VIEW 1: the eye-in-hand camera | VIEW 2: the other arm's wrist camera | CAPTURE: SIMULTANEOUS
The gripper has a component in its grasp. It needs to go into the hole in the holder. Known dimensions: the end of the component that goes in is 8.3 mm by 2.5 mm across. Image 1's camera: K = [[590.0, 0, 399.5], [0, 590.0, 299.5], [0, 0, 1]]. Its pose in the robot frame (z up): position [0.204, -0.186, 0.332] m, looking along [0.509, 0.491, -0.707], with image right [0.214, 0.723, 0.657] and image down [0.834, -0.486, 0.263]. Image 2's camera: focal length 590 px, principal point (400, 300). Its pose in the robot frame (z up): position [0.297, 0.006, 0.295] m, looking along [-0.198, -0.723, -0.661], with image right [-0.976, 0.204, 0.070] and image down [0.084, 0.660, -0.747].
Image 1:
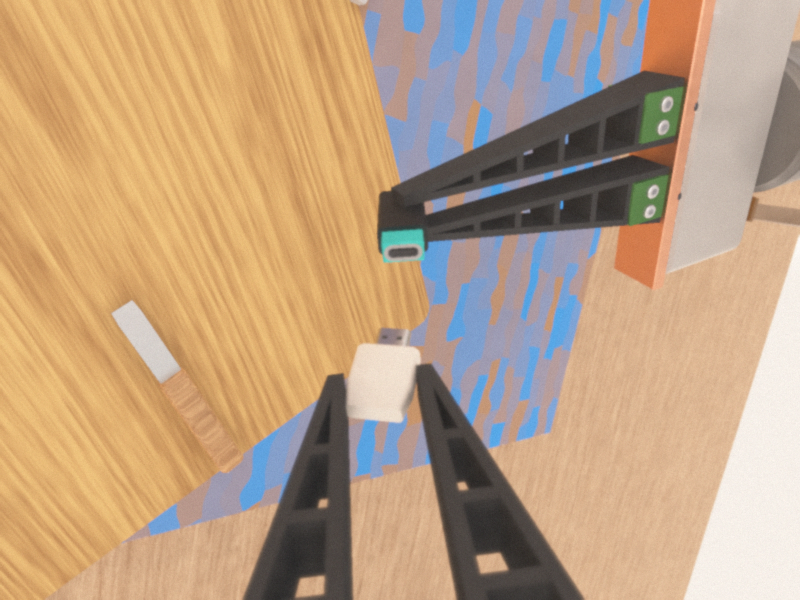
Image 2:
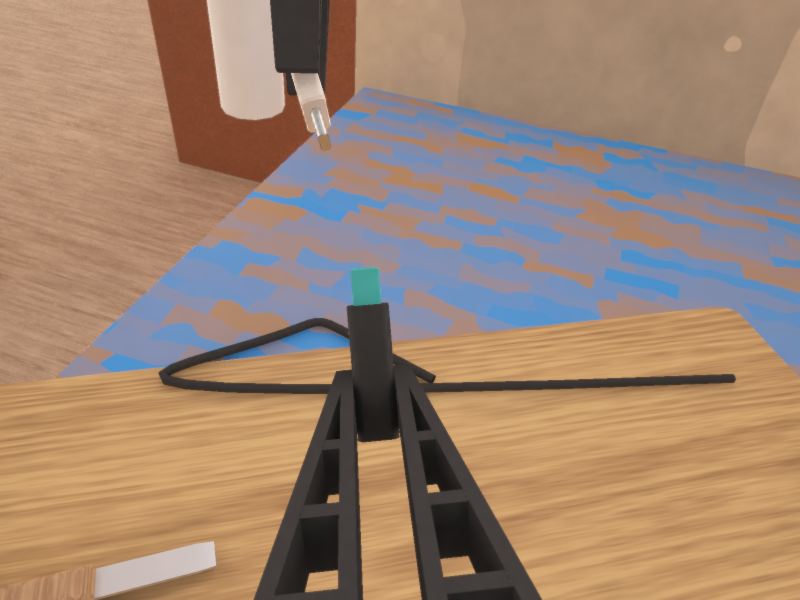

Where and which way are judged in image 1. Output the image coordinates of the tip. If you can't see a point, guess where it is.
(395, 331)
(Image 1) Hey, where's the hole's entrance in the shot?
(403, 252)
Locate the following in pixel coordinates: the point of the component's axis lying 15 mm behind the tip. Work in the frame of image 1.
(382, 378)
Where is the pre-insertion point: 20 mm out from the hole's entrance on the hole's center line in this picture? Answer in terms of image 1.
(404, 288)
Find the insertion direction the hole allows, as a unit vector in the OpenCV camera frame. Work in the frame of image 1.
[-0.01, -0.52, 0.85]
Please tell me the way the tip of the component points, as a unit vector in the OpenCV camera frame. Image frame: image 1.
[0.18, -0.69, 0.71]
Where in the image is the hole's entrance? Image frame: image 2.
(364, 268)
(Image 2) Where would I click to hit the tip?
(325, 143)
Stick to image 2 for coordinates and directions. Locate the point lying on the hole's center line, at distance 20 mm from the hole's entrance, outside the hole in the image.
(357, 180)
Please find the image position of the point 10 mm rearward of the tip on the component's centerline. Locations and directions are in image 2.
(313, 105)
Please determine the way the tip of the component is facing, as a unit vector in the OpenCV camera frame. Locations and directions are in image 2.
[0.30, 0.94, -0.18]
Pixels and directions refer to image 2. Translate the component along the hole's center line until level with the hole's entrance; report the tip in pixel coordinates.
(336, 271)
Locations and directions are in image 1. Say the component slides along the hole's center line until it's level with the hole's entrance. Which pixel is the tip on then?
(394, 273)
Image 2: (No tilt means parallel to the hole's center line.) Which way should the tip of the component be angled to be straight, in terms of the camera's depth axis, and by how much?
Away from the camera, 12°
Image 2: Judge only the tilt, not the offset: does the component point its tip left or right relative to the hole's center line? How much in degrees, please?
right, 12 deg
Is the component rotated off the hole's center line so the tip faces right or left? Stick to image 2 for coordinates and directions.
right
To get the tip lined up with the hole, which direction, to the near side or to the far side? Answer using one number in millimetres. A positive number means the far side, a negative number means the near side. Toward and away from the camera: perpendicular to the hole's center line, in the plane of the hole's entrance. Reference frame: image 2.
-3.1
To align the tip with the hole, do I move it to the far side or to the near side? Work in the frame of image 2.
near side
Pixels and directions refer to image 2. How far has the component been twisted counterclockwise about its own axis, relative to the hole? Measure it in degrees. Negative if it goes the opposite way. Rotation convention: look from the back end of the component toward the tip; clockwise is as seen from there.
0
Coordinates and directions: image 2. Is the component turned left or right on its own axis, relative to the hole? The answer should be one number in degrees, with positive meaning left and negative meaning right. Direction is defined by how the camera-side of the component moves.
0
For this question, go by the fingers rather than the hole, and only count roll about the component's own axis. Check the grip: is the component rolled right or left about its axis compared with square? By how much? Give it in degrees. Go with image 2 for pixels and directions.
right, 3 deg
